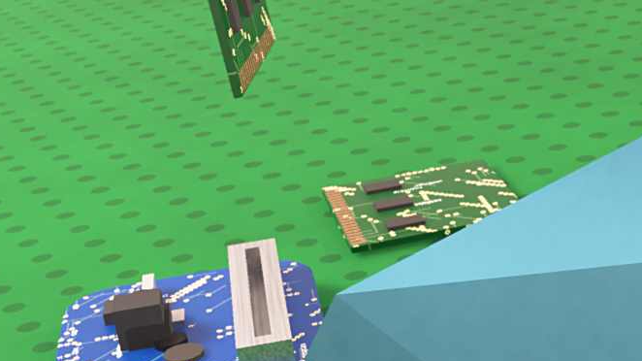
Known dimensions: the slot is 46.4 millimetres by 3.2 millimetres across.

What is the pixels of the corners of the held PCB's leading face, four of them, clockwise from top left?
(267, 43), (275, 41), (243, 96), (234, 98)
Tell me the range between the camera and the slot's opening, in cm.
29.2 cm
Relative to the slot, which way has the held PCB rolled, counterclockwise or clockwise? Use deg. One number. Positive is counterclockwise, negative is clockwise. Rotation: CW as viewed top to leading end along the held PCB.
-10
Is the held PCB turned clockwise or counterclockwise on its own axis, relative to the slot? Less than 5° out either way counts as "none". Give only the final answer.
Clockwise
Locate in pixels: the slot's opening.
(257, 288)
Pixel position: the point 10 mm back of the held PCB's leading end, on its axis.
(242, 15)
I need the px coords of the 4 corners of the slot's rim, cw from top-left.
(244, 249), (259, 246), (271, 334), (254, 337)
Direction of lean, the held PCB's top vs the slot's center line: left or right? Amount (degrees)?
5° left
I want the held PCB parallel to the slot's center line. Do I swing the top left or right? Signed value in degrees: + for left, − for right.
-5
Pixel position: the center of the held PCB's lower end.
(256, 67)
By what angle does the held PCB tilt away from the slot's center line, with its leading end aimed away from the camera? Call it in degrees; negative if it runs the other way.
-3
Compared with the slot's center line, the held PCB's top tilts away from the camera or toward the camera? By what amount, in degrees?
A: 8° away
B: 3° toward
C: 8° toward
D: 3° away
D
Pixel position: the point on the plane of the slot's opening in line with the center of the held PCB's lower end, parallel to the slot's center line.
(294, 289)
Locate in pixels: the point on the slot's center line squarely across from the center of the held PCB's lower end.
(216, 69)
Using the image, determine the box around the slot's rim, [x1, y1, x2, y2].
[244, 246, 271, 337]
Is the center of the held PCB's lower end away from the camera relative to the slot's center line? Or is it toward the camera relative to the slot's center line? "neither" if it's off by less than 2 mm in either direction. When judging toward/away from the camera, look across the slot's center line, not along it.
Toward
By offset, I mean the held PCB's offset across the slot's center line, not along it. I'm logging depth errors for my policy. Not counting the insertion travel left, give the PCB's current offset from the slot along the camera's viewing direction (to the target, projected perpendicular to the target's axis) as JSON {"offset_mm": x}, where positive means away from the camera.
{"offset_mm": -4}
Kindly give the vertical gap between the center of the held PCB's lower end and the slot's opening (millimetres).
45
